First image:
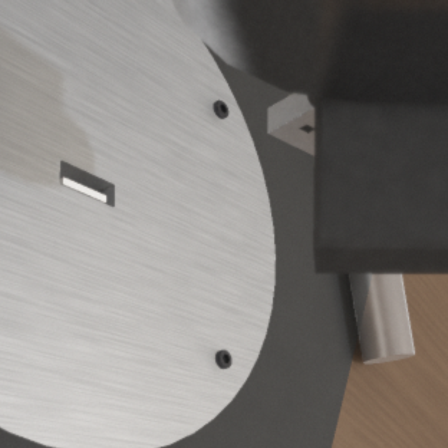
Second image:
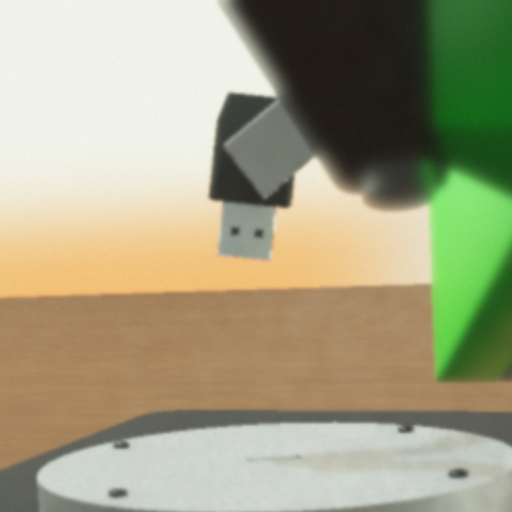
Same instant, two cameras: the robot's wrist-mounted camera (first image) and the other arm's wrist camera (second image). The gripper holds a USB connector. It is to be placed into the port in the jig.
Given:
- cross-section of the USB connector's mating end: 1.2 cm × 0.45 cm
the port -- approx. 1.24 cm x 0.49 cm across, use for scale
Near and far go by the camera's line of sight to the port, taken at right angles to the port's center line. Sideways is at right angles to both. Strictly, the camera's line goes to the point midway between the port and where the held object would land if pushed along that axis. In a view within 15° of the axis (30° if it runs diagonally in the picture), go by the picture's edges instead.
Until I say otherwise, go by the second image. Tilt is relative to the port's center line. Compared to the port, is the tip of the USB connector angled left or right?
Left.
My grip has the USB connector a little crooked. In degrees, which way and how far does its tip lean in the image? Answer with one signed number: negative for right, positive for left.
8.7°
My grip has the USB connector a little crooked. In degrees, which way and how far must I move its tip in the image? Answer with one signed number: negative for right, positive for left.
-8.7°
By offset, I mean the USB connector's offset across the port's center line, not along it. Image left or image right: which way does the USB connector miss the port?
Image left
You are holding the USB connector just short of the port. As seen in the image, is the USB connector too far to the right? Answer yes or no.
No
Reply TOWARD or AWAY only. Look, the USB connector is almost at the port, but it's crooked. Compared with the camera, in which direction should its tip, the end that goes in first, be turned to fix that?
AWAY
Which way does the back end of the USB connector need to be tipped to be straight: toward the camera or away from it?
The back end needs to be tipped toward the camera.
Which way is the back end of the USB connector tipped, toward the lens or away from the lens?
Away from the lens
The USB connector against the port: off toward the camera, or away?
away
